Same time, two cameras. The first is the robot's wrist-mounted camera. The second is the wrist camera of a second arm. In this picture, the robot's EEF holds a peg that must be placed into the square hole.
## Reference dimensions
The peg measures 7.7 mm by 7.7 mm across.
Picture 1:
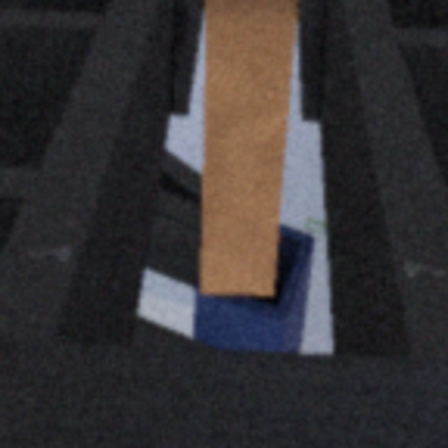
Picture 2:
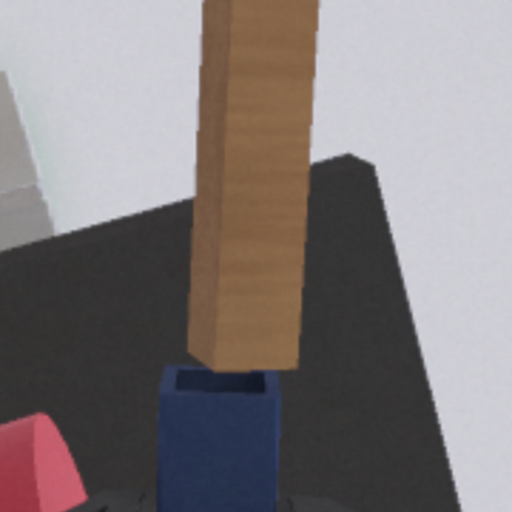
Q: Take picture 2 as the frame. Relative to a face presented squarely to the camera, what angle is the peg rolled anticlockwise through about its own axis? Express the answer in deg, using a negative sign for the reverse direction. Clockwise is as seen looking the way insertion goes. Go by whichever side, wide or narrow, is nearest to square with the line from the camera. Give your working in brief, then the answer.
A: Across its tip, its midline runs from (200, 361) to (281, 358)
Square to the camera, that would run from (198, 357) to (284, 362)
So it's rolled about 21° anticlockwise
Final answer: +21

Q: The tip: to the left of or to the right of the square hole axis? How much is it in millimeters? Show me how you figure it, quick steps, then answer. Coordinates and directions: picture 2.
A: Tip at (241, 359), square hole at (220, 381)
Gap along the axis ≈ 2.4 mm
Pushed straight in, it lands at (240, 385)
Its miss has a component of 19.7 px to the right
Scale that way ≈ 11.09 px/mm
Offset = 19.7 / 11.09 = 1.8 mm
Final answer: 1.8 mm right

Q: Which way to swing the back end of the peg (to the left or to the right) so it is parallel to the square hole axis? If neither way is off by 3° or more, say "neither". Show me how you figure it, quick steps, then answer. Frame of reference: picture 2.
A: Tip at (241, 359)
20 mm back along its center line: (253, 134)
If it were straight, that would be at (249, 134)
The difference has a component of 3.2 px to the right
At about 11.59 px/mm, that's 3.2 / 11.59 = 0.3 mm
Its back end leans asin(0.3 / 20) = 1° that way, so its tip points to the left
Final answer: neither

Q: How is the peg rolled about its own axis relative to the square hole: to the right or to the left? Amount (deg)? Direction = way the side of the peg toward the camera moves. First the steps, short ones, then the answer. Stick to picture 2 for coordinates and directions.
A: Across its tip, its midline runs from (200, 361) to (281, 358)
Matched to the square hole, that would run from (198, 357) to (284, 361)
So it's rolled about 20° to the right
Final answer: 20° right

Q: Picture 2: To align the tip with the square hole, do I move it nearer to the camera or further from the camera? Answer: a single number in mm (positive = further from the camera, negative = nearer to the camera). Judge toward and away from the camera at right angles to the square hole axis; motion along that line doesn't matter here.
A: +1.5

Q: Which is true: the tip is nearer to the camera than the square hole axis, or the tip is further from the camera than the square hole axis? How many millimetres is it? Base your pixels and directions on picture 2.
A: 1.5 mm nearer

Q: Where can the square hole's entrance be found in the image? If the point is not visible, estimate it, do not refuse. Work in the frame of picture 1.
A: (255, 262)

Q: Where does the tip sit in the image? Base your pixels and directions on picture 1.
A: (237, 260)

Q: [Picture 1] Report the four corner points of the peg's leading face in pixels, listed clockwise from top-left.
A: (203, 226), (273, 228), (273, 295), (200, 293)

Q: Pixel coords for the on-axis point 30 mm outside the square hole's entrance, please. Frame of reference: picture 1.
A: (267, 98)

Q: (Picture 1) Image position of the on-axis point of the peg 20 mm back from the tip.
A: (242, 156)

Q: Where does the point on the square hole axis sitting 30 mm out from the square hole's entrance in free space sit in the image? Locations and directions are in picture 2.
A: (232, 43)

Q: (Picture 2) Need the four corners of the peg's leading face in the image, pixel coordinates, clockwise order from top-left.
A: (187, 351), (265, 349), (297, 368), (214, 371)

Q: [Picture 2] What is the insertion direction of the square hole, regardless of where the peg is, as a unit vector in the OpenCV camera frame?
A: [-0.04, 0.98, 0.19]

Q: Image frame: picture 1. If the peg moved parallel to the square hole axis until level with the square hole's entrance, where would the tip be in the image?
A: (237, 271)

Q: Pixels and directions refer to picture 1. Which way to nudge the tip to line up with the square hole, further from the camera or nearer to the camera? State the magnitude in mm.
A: 1.2 mm further

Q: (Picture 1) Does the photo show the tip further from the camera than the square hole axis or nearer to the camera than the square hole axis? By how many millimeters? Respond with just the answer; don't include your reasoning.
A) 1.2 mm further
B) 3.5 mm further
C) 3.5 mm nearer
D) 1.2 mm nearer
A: D

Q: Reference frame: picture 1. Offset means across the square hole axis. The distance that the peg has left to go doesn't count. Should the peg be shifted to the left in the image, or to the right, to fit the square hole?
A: It should be shifted to the right.
